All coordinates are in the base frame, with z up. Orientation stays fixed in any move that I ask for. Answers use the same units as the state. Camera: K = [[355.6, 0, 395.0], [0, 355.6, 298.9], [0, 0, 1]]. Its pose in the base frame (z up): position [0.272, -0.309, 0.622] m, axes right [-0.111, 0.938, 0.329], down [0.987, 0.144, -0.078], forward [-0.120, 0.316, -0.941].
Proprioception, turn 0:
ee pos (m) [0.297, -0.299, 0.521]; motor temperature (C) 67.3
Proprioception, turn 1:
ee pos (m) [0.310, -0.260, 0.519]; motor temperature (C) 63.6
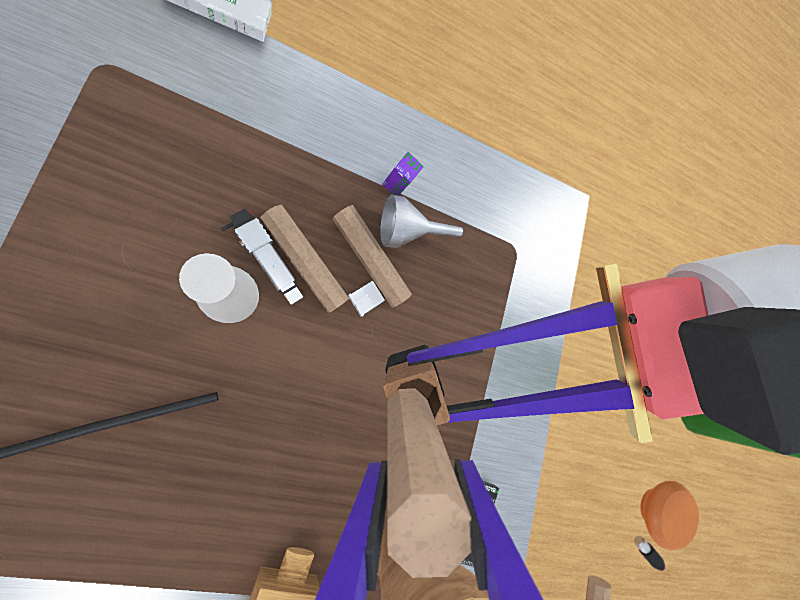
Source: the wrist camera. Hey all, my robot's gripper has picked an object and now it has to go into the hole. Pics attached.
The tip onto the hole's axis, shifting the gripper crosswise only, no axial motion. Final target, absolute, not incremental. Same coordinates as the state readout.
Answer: [0.307, -0.256, 0.521]
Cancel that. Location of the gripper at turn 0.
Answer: [0.297, -0.299, 0.521]
